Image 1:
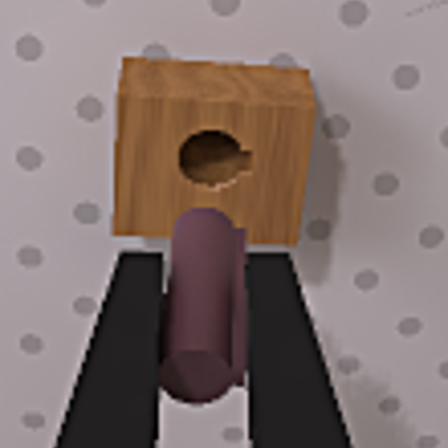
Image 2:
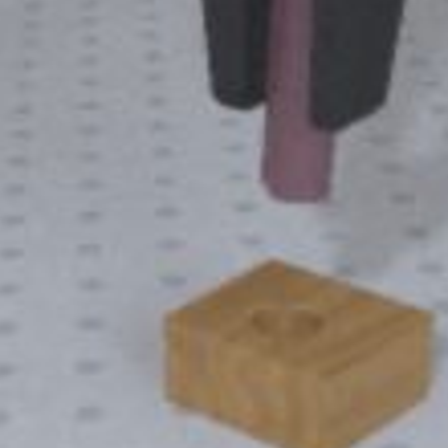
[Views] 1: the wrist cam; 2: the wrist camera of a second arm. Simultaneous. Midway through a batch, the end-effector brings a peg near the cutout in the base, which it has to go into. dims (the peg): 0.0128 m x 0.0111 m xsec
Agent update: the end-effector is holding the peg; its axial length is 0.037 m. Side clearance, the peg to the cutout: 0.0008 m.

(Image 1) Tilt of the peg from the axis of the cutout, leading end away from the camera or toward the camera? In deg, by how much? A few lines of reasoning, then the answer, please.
If it were straight, the peg would be seen about 33° from end-on
It's seen about 35° from end-on
Its back end leans 35 - 33 = 2° away from the camera, so its leading end points toward the camera
=> Toward, 2°
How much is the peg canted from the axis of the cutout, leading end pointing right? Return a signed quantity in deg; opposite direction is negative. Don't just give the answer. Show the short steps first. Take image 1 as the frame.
Leading end at [204, 233]
30 mm back along its center line: [197, 347]
If it were straight, that would be at [203, 343]
The difference has a component of 6.4 px left
At about 6.64 px/mm, that's 6.4 / 6.64 = 1.0 mm
Its back end leans asin(1.0 / 30) = 2° that way, so its leading end points right
=> 2
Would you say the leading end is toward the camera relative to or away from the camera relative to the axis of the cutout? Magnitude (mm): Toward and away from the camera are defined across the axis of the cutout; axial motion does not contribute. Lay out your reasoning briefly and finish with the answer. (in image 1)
Image 1: leading end at [204, 233], cutout at [211, 159]
Image 2: leading end at [298, 191], cutout at [287, 321]
Let g be the gap along the axis, d the offset away from image 1's camera, and s the offset to the right in image 1
s ≈ -1.3 mm
In image 1 it looks 12.8 mm out along the axis: 0.49 g + 0.87 d + 0.01 s = 12.8
In image 2 it looks 22.4 mm out along the axis: 0.89 g + 0.39 d + 0.26 s = 22.4
Solving: g = 25.4 mm, d = 0.4 mm
=> Away, 0.4 mm
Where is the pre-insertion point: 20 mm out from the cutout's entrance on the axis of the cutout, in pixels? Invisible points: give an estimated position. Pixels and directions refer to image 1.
[211, 215]
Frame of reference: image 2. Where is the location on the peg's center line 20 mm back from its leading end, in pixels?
[308, 79]
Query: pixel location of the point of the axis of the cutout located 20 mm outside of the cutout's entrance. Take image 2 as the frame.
[291, 220]
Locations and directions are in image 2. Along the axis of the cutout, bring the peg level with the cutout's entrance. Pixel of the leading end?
[293, 322]
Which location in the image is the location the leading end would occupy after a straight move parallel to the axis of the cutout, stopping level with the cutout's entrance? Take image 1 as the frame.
[204, 160]
